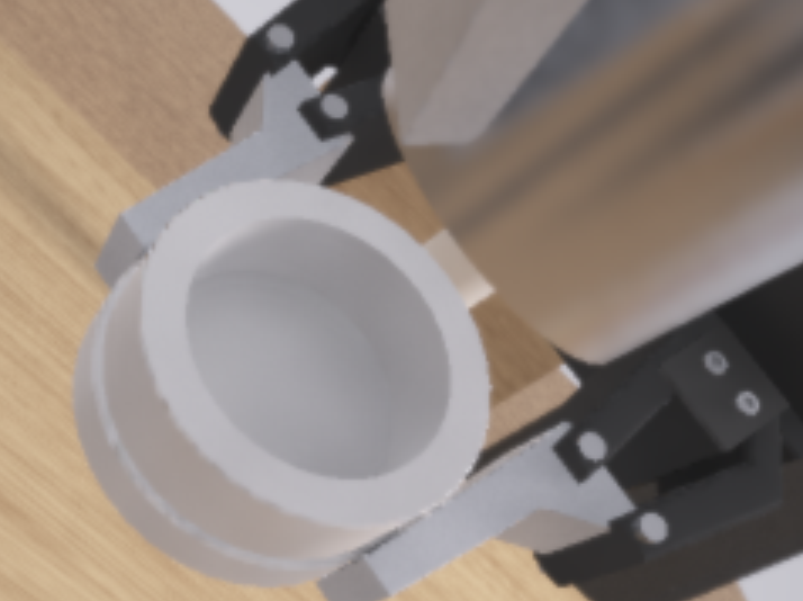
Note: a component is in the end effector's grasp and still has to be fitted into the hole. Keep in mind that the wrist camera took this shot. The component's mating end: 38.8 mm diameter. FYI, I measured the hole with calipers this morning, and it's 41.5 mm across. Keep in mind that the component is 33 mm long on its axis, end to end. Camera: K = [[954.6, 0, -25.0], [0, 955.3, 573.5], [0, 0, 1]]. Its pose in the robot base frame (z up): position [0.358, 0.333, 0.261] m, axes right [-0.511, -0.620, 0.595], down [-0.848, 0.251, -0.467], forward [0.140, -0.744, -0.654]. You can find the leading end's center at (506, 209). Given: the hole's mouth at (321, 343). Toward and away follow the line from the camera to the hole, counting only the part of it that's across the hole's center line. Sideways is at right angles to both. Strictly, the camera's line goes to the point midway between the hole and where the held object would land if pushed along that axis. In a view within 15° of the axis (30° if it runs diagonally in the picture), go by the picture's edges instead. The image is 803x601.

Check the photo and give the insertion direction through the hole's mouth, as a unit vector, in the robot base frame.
[0.00, -0.48, -0.88]
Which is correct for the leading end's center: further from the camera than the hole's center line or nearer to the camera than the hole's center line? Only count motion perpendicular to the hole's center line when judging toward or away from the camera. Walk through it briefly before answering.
Leading end at (506, 209), hole at (321, 343)
Gap along the axis ≈ 34.0 mm
Pushed straight in, it lands at (325, 366)
Its miss has a component of 13.6 px nearer to the camera
Scale that way ≈ 5.54 px/mm
Offset = 13.6 / 5.54 = 2.5 mm
So: nearer
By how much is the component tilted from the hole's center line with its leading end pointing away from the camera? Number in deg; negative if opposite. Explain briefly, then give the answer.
If it were straight, the component would be seen about 55° from end-on
It's seen about 76° from end-on
Its back end leans 76 - 55 = 21° further from the camera, so its leading end points nearer to the camera
So: -21
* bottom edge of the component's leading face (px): (616, 353)
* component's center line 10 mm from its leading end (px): (601, 139)
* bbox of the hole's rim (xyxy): [185, 217, 450, 478]
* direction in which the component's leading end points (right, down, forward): [-0.53, 0.40, 0.74]
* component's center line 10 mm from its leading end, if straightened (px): (583, 142)
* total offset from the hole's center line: 3.7 mm
